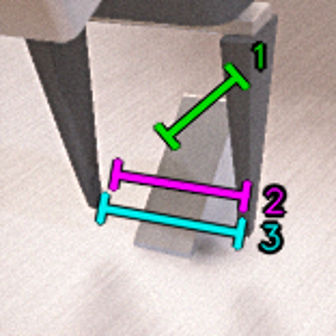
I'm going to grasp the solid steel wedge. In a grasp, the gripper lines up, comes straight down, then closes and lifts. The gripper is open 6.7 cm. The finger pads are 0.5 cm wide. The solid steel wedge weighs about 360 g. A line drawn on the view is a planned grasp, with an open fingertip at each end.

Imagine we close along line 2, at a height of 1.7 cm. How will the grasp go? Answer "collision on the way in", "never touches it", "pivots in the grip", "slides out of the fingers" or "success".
success
